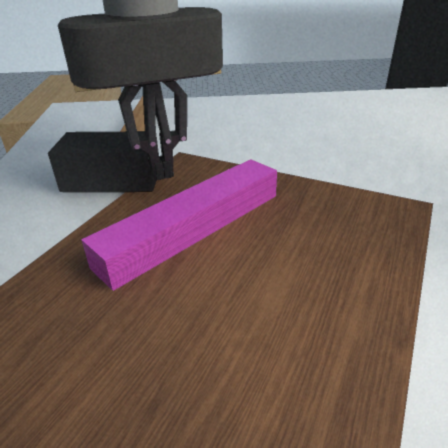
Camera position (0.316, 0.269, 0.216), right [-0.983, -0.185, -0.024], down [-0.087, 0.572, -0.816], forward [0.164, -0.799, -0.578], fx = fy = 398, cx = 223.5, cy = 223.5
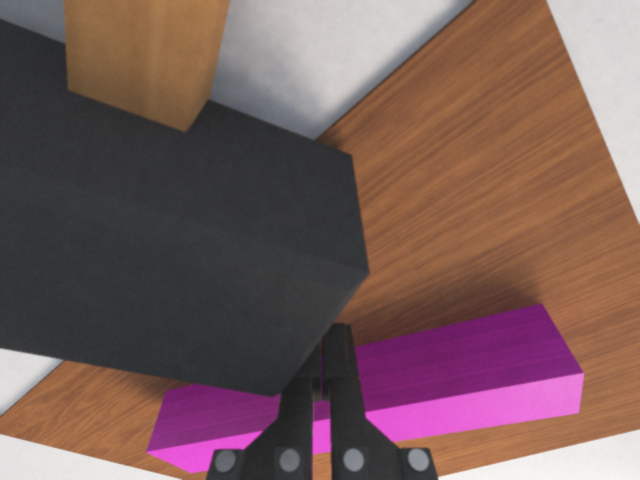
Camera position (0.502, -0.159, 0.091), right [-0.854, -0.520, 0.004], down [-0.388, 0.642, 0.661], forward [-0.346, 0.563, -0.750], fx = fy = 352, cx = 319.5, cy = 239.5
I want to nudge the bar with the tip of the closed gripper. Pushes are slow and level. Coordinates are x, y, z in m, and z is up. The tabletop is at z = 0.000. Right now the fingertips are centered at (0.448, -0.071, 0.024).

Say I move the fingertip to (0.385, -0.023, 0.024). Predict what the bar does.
It slides, and turns clockwise by about 25° (seen from above).

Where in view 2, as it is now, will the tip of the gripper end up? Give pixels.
(381, 425)

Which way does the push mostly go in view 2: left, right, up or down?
down
